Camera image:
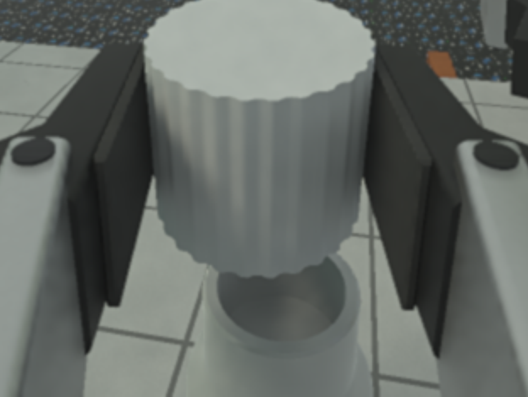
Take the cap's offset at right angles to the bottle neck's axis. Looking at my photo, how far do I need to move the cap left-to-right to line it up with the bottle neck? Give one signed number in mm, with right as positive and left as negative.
+4.6 mm
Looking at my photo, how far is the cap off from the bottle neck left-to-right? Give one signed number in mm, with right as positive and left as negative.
-4.6 mm
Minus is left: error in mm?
-4.6 mm
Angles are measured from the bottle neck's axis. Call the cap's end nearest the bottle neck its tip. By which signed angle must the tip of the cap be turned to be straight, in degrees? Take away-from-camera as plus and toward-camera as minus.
-5°
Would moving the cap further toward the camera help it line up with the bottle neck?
No
